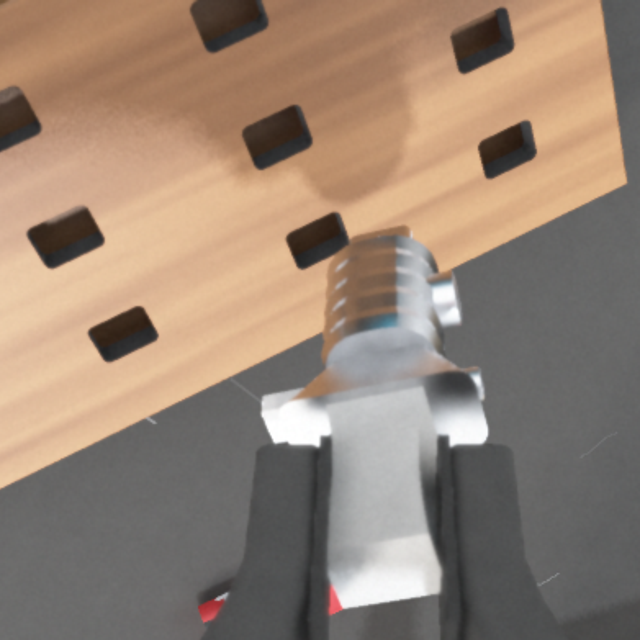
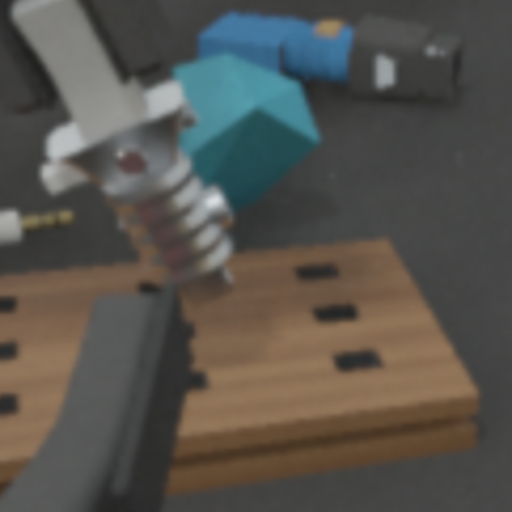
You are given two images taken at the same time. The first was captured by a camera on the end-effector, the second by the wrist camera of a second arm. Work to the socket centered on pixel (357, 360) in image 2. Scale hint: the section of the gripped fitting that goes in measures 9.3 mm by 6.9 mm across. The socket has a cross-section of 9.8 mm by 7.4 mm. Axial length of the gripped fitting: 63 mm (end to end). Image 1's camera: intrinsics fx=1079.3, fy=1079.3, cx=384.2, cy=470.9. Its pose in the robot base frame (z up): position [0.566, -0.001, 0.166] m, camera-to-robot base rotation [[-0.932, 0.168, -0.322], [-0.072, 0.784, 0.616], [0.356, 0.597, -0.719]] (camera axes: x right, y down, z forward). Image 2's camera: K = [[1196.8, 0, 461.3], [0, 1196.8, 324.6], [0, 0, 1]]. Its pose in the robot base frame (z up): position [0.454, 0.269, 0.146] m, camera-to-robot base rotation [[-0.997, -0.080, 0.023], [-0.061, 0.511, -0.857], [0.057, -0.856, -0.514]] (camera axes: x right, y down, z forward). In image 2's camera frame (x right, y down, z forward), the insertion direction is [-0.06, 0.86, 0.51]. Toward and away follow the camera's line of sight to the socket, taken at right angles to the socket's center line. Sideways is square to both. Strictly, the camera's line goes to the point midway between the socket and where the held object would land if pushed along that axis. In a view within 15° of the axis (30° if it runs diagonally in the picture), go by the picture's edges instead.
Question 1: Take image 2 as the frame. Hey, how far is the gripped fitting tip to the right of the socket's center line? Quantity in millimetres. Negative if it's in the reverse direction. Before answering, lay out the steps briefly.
Tip at (210, 294), socket at (357, 360)
Gap along the axis ≈ 16.7 mm
Pushed straight in, it lands at (214, 366)
Its miss has a component of 143.3 px left
Scale that way ≈ 5.02 px/mm
Offset = 143.3 / 5.02 = 28.5 mm
So: -28.5
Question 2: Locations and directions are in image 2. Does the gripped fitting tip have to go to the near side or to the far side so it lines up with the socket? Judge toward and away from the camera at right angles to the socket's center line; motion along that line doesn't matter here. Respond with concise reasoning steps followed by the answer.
Image 2: tip at (210, 294), socket at (357, 360)
Image 1: tip at (384, 248), socket at (507, 150)
Let g be the gap along the axis, d the offset away from image 2's camera, and s the offset to the right in image 2
s ≈ -28.5 mm
In image 2 it looks 12.4 mm out along the axis: 0.84 g + 0.54 d + 0.04 s = 12.4
In image 1 it looks -4.9 mm out along the axis: 0.58 g - 0.62 d + 0.53 s = -4.9
Solving: g = 16.7 mm, d = -0.9 mm
So: Far side
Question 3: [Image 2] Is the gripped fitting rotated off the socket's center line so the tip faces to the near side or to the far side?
Far side
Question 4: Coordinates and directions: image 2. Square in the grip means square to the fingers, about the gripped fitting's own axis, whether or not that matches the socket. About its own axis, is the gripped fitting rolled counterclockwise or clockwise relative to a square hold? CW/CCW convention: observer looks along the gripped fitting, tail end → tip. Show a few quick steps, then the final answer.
Across its tip, its midline runs from (188, 303) to (231, 284)
Square in the fingers, that would run from (188, 300) to (231, 287)
So it's rolled about 14° counterclockwise
So: Counterclockwise
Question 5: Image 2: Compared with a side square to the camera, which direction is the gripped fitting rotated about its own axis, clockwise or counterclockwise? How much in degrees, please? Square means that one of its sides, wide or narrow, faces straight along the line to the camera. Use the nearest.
Can't tell exactly from this view: somewhere between 22 deg clockwise and 18 deg counterclockwise. A closer look or another angle would help.
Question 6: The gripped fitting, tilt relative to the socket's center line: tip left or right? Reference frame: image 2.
Right
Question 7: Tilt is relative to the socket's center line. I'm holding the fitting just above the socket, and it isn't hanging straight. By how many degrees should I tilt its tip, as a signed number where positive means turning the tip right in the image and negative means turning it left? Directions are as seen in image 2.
-21°
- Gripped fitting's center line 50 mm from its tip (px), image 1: (384, 489)
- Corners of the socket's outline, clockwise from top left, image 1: (476, 142), (529, 117), (538, 156), (486, 181)
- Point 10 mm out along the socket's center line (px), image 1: (535, 174)
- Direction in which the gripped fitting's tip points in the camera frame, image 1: [0.00, -0.71, 0.71]
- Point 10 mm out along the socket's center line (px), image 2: (358, 318)
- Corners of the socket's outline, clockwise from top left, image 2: (329, 353), (376, 348), (385, 367), (337, 373)
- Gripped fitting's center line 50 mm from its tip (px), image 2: (85, 62)
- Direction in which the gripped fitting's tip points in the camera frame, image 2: [0.30, 0.76, 0.57]
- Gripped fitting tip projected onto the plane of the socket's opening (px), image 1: (347, 202)
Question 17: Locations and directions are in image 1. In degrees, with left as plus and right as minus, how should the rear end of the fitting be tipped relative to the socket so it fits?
-19°
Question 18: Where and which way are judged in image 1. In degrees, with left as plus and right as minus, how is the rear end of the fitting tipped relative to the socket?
+19°
